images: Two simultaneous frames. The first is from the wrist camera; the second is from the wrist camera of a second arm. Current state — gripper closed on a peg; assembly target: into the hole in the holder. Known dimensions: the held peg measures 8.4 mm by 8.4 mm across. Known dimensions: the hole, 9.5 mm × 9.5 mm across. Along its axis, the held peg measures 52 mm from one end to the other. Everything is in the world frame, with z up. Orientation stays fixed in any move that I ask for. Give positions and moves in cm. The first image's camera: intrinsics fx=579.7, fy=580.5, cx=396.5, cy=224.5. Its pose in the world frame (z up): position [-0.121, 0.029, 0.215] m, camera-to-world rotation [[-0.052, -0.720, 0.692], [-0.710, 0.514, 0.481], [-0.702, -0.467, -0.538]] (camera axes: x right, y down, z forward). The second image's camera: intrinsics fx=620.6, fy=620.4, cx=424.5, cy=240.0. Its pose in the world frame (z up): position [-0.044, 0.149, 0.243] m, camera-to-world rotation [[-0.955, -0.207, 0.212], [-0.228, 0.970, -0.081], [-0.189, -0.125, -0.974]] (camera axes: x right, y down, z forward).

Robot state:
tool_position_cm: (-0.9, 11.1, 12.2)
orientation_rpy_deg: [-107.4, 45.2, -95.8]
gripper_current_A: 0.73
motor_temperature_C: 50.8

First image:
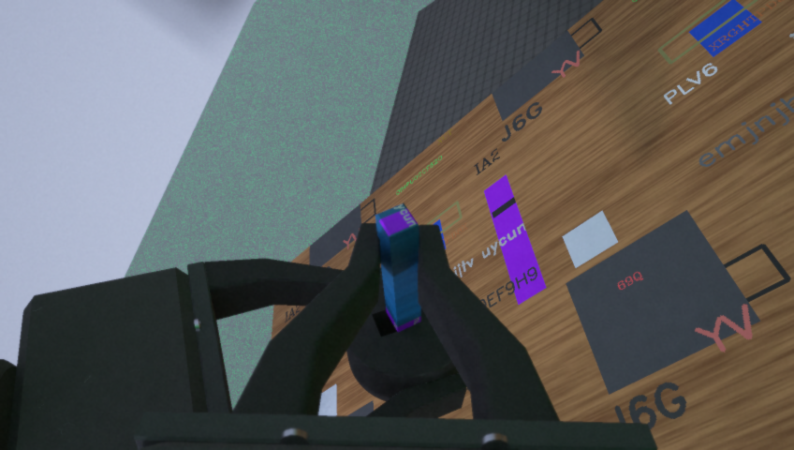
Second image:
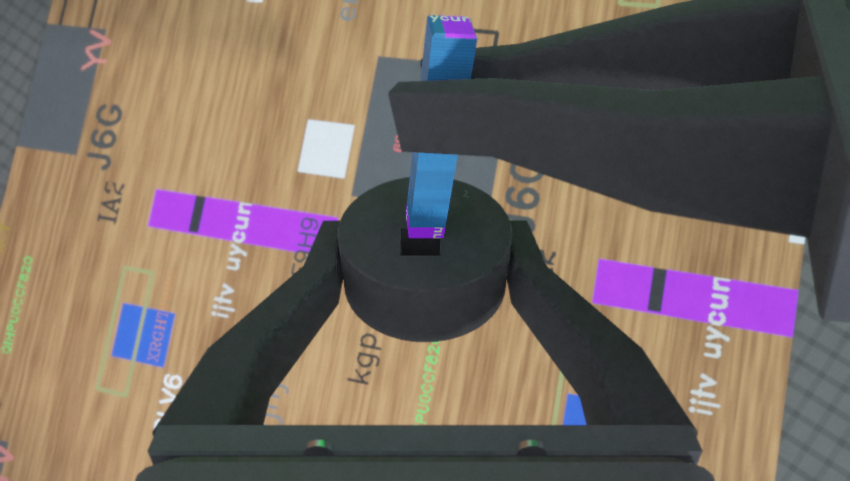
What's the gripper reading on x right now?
-0.9 cm
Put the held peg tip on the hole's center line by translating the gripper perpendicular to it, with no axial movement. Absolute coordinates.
(-1.0, 11.4, 12.5)
